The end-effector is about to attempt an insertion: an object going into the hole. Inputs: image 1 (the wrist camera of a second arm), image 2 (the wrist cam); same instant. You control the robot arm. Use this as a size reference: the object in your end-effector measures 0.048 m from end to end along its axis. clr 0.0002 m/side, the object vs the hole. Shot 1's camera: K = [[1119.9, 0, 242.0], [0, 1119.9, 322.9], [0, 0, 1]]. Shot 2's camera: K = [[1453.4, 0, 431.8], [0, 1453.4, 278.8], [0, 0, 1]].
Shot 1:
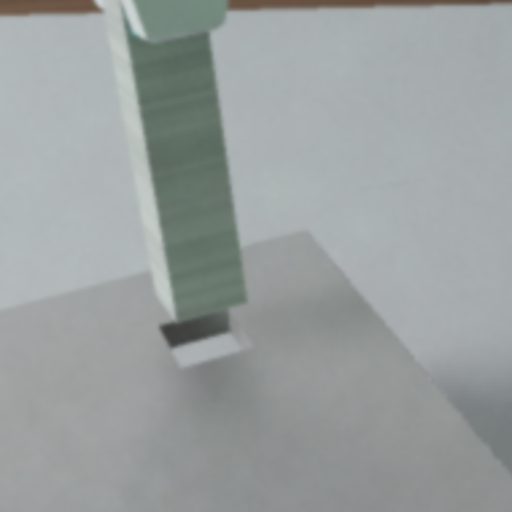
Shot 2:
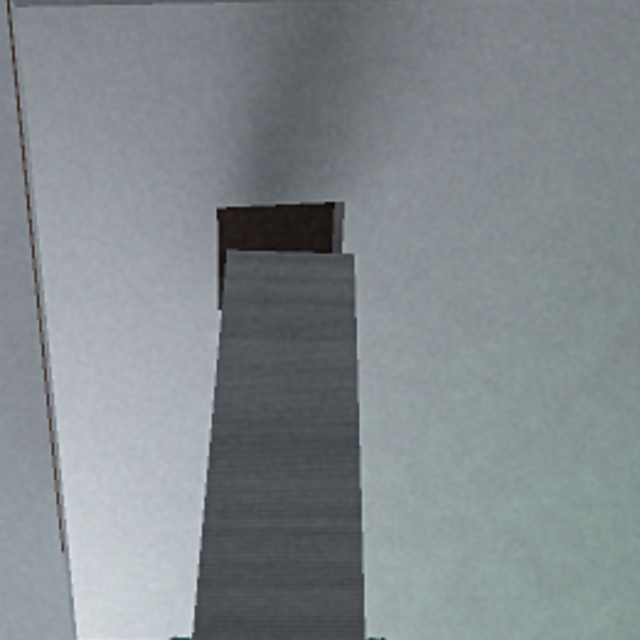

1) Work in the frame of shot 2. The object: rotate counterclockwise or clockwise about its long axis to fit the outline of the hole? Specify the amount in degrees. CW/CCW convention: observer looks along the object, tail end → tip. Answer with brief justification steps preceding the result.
Across its tip, its midline runs from (227, 300) to (351, 303)
Matched to the hole, that would run from (227, 300) to (351, 303)
So it's rolled about 0°
=> 0°
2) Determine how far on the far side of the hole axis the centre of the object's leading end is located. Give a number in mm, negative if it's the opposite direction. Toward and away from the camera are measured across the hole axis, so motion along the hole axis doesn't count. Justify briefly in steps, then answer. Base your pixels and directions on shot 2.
Shot 2: tip at (289, 302), hole at (280, 256)
Shot 1: tip at (201, 298), hole at (205, 336)
Let g be the gap along the axis, d the offset away from shot 2's camera, and s the offset to the right in shot 2
s ≈ -0.1 mm
In shot 2 it looks 3.4 mm out along the axis: 0.6 g + 0.8 d = 3.4
In shot 1 it looks 4.6 mm out along the axis: 0.8 g - 0.26 d - 0.54 s = 4.6
Solving: g = 5.7 mm, d = 0.0 mm
=> 0.0
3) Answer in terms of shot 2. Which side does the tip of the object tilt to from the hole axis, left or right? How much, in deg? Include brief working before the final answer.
Tip at (289, 302)
20 mm back along its center line: (283, 502)
If it were straight, that would be at (333, 499)
The difference has a component of 49.1 px left
At about 16.37 px/mm, that's 49.1 / 16.37 = 3.0 mm
Its tail end leans asin(3.0 / 20) = 9° that way, so its tip points right
=> right, 9°
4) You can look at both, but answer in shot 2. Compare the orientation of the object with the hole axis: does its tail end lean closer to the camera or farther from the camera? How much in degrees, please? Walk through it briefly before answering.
If it were straight, the object would be seen about 39° from end-on
It's seen about 38° from end-on
Its tail end leans 39 - 38 = 1° closer to the camera, so its tip points farther from the camera
=> closer, 1°
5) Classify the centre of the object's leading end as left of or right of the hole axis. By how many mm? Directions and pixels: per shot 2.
left, 0.1 mm
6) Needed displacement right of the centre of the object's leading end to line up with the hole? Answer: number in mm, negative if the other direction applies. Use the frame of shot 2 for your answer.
0.1
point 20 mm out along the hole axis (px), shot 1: (189, 196)
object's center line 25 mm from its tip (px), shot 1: (168, 98)
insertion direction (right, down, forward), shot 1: [0.07, 0.80, 0.59]
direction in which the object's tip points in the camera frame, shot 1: [0.13, 0.87, 0.47]
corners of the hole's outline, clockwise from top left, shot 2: (217, 207), (344, 201), (339, 301), (217, 309)
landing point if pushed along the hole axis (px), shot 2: (279, 256)
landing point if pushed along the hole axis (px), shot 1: (205, 335)
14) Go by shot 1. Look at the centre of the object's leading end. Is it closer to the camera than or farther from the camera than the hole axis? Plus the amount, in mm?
farther, 0.1 mm
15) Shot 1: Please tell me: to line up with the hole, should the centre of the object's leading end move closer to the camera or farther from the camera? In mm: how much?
closer, 0.1 mm
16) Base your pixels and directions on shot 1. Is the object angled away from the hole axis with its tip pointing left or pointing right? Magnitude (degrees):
right, 3°
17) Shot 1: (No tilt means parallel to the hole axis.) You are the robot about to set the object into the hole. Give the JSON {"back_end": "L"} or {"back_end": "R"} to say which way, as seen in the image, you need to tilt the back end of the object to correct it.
{"back_end": "R"}
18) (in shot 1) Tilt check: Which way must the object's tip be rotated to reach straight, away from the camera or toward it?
The tip must be rotated 8° away from the camera.
